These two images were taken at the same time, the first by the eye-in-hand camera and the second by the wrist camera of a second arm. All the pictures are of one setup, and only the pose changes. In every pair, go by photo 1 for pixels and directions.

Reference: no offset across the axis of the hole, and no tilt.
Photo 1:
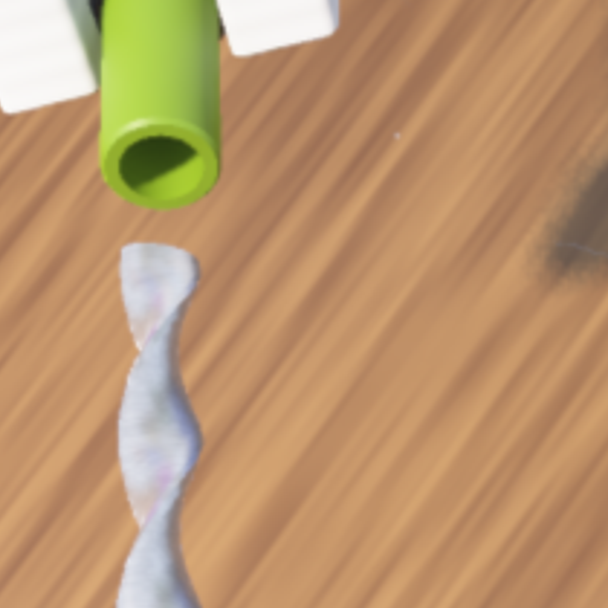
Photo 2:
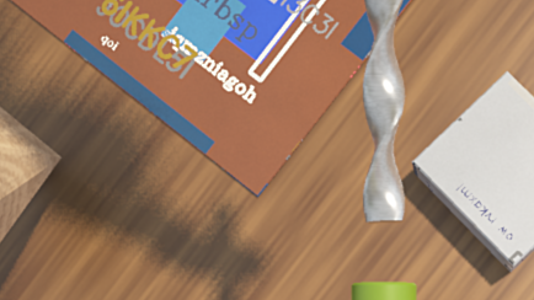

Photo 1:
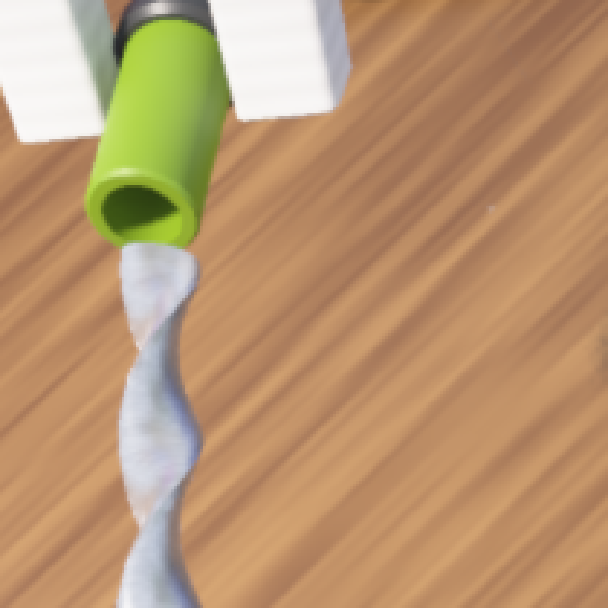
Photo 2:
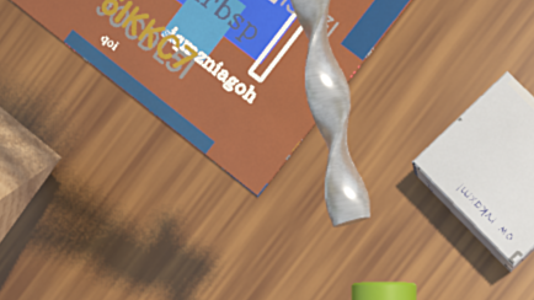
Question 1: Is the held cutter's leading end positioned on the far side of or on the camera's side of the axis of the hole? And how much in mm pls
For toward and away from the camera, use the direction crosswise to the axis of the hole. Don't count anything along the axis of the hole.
camera's side, 7 mm

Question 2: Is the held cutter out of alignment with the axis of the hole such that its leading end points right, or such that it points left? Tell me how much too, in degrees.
left, 11°

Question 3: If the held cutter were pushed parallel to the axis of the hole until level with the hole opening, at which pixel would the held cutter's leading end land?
(181, 175)

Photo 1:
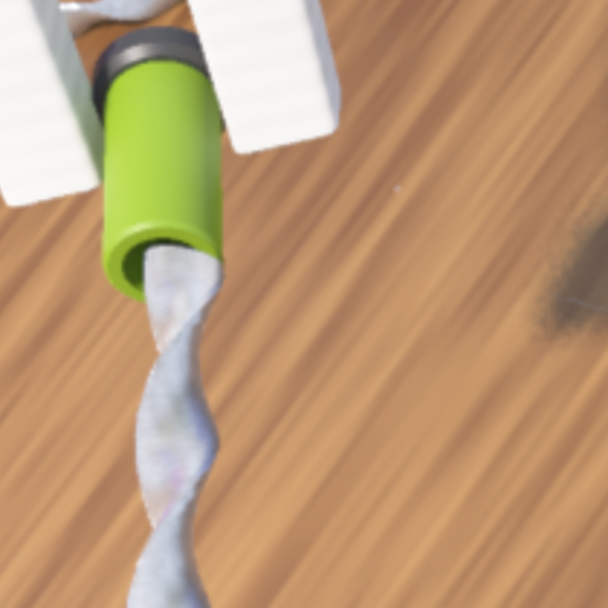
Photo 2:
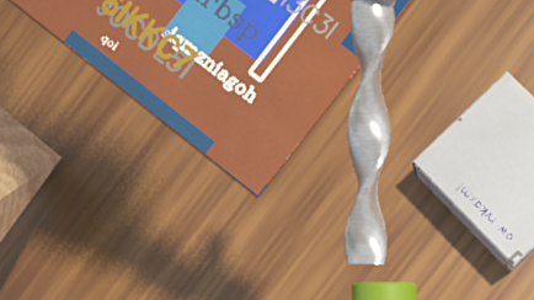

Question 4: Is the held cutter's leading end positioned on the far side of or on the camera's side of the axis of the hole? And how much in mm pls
camera's side, 4 mm

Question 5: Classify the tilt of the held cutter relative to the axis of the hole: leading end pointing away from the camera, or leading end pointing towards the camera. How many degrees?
0°

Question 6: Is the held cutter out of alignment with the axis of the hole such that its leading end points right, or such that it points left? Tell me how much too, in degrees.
right, 2°

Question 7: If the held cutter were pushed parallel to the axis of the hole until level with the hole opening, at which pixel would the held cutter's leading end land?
(185, 235)

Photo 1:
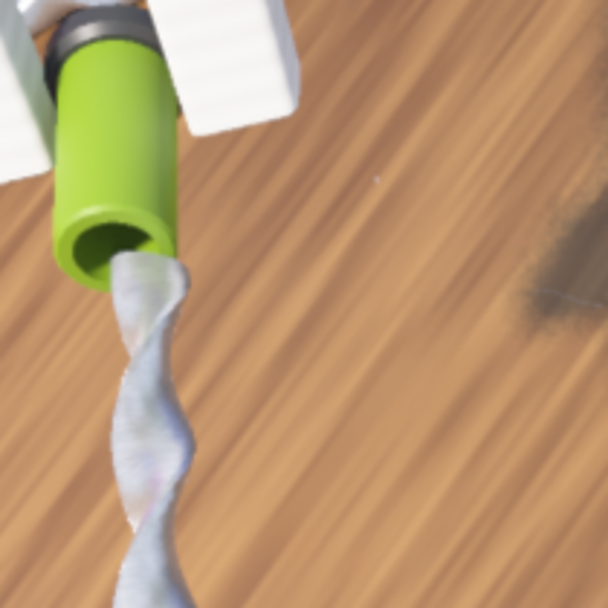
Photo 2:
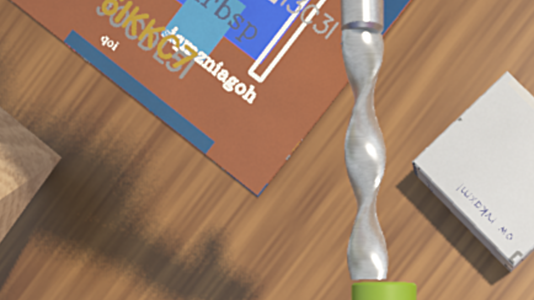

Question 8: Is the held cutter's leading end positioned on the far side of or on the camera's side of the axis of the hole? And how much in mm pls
far side, 1 mm

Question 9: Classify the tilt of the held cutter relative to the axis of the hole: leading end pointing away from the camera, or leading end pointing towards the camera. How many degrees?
away, 1°

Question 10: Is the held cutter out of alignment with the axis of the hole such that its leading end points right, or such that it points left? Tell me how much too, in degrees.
left, 1°

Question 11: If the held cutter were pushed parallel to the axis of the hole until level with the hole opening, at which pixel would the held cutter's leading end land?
(151, 260)
